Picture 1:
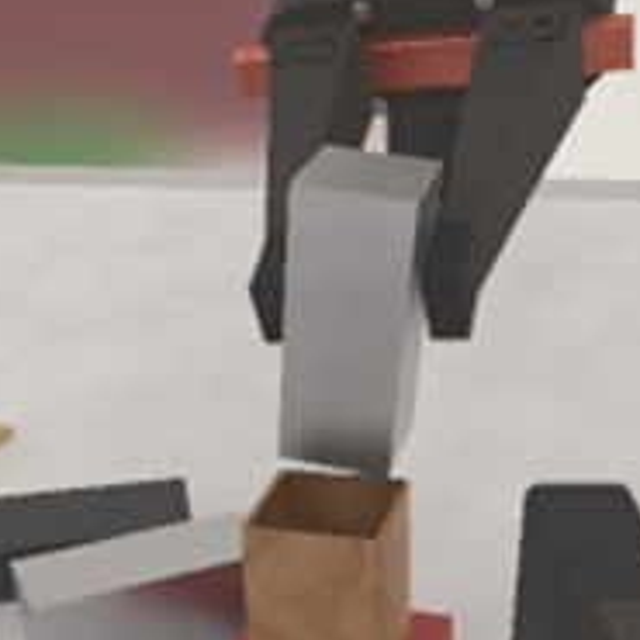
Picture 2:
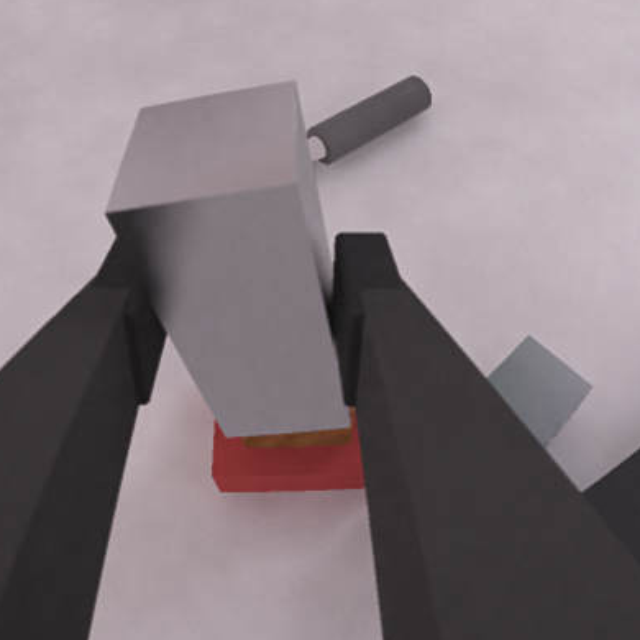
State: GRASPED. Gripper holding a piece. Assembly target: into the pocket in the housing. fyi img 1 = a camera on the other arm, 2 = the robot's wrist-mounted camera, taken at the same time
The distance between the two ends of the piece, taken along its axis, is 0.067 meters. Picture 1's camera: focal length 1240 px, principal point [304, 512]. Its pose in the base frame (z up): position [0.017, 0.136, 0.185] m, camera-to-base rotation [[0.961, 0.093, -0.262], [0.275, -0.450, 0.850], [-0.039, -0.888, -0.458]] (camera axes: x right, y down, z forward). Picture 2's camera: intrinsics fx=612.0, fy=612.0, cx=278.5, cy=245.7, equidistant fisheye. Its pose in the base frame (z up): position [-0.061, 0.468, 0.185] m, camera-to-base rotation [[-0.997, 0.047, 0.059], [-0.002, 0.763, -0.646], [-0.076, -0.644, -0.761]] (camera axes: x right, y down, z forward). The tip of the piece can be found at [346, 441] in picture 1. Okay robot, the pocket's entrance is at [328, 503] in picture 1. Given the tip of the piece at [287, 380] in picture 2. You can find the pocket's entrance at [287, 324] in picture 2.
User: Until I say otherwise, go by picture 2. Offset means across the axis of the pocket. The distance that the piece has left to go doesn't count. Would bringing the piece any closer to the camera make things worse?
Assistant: Yes
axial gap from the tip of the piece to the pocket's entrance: 0.71 cm
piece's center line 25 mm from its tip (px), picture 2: [264, 313]
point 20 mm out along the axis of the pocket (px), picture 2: [282, 277]
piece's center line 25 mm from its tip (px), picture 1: [354, 348]
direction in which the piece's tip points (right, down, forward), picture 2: [0.19, 0.70, 0.69]
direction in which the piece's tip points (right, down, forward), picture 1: [-0.05, 0.83, 0.56]
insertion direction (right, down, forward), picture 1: [0.04, 0.89, 0.46]
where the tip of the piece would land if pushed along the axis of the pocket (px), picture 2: [289, 394]

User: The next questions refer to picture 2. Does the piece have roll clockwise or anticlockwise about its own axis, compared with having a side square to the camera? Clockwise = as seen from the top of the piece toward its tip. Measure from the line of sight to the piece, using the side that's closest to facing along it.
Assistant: clockwise
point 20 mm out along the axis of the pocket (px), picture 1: [325, 424]
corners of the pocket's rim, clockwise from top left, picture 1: [285, 470], [404, 481], [376, 539], [246, 526]
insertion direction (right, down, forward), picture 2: [0.08, 0.64, 0.76]

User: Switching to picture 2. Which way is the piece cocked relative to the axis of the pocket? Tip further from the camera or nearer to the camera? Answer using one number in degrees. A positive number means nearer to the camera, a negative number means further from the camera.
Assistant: 5.5

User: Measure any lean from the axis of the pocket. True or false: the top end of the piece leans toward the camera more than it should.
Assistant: False
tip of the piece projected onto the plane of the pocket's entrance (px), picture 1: [347, 467]

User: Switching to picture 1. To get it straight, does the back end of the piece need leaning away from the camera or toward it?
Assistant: Away from the camera

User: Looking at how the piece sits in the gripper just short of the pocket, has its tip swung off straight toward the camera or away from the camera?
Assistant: Its tip has swung 6.5° away from the camera.
